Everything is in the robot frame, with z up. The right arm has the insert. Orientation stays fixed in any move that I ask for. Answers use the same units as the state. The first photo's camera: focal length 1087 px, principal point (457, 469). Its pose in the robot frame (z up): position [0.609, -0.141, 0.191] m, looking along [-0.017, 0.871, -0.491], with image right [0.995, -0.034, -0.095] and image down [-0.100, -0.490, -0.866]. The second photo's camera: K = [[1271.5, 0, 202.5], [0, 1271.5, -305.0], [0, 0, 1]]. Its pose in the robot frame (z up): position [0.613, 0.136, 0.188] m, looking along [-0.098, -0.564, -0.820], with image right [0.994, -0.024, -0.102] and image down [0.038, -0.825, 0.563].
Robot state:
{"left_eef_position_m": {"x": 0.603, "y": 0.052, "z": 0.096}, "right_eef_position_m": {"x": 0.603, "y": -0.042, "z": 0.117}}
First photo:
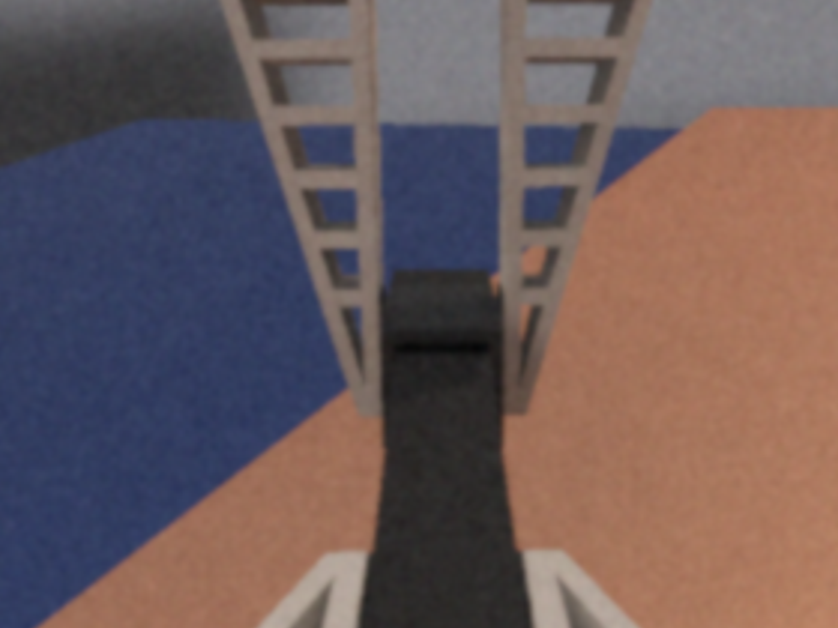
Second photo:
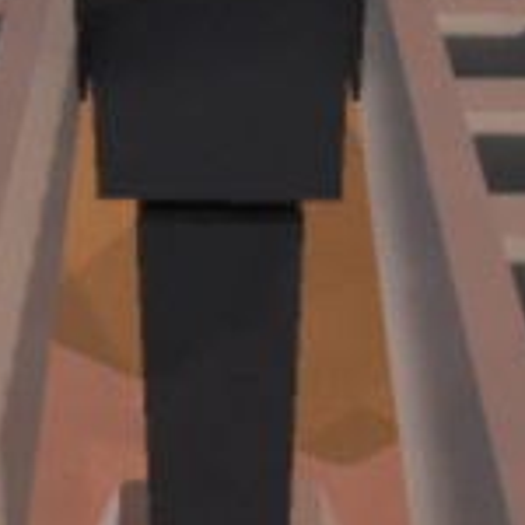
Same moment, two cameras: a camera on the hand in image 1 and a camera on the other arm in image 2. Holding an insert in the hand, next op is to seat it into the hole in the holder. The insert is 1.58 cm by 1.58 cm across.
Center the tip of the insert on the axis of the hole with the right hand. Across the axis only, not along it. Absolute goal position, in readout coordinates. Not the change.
{"x": 0.603, "y": -0.042, "z": 0.117}
